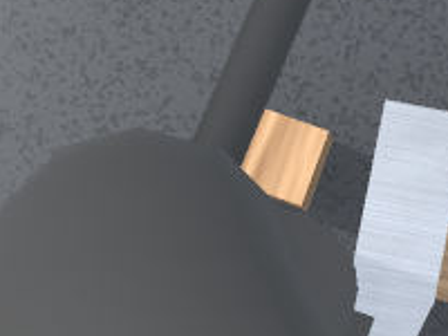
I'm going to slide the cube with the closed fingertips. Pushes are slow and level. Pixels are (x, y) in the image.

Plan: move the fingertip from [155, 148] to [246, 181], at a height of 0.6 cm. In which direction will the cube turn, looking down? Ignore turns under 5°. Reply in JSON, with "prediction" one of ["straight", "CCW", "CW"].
{"prediction": "CCW"}
